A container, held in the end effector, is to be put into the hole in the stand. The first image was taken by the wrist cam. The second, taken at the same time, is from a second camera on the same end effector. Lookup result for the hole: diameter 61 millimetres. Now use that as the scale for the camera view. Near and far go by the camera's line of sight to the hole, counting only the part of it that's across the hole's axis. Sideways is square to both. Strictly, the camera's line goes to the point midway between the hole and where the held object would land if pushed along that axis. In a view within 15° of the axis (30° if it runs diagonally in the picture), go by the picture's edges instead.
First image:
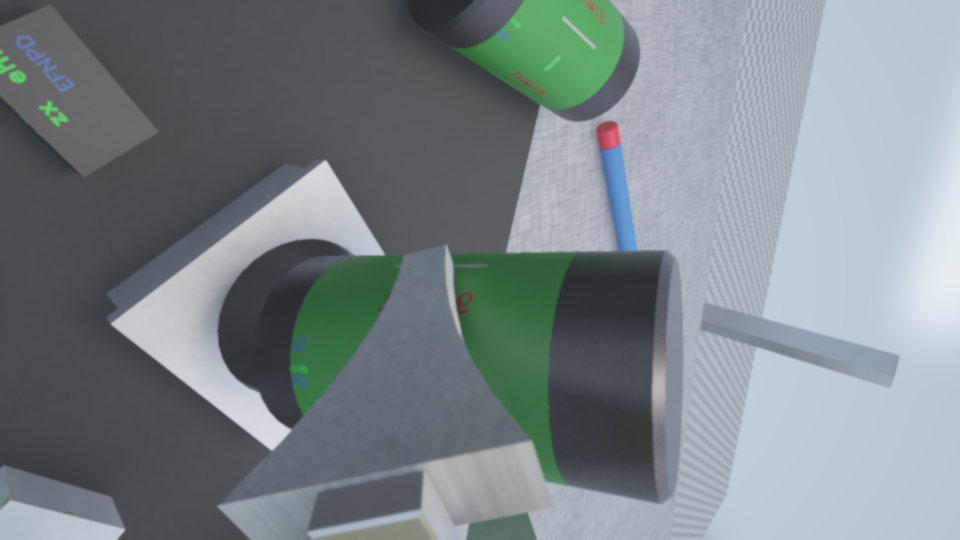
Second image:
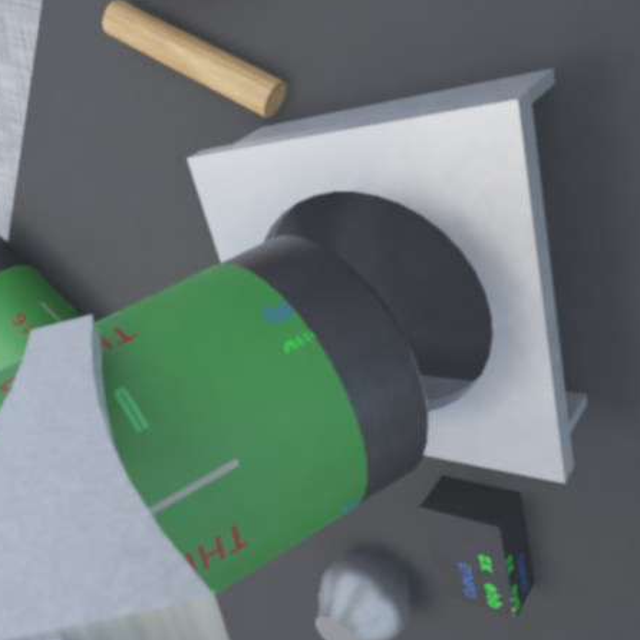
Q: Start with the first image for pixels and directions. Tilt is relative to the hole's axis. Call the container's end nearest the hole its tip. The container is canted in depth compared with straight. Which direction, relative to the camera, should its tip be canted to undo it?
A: Away from the camera
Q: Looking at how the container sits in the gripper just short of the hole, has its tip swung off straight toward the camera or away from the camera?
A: Its tip has swung 6° toward the camera.
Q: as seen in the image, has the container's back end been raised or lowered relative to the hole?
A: it's been raised.
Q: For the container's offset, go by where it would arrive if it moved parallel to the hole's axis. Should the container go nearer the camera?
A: No
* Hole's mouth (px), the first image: (305, 318)
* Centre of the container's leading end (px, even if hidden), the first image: (323, 342)
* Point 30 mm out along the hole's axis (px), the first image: (349, 345)
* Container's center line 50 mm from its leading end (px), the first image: (450, 353)
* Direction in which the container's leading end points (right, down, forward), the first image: [-0.90, 0.00, 0.44]
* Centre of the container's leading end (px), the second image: (334, 355)
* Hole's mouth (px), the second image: (361, 310)
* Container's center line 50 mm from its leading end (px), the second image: (140, 461)
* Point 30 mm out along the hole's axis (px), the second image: (293, 375)
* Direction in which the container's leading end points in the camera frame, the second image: [0.87, -0.44, 0.25]
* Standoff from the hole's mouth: 19.6 mm
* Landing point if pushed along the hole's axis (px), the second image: (376, 313)
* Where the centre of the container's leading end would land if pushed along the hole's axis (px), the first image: (296, 324)
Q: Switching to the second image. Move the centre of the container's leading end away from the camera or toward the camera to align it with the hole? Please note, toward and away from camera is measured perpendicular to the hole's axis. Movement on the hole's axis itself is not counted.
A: Away
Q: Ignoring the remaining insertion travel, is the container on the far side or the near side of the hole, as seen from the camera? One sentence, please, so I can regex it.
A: It is on the near side.
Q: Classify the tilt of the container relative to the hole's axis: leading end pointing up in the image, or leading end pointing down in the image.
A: Down
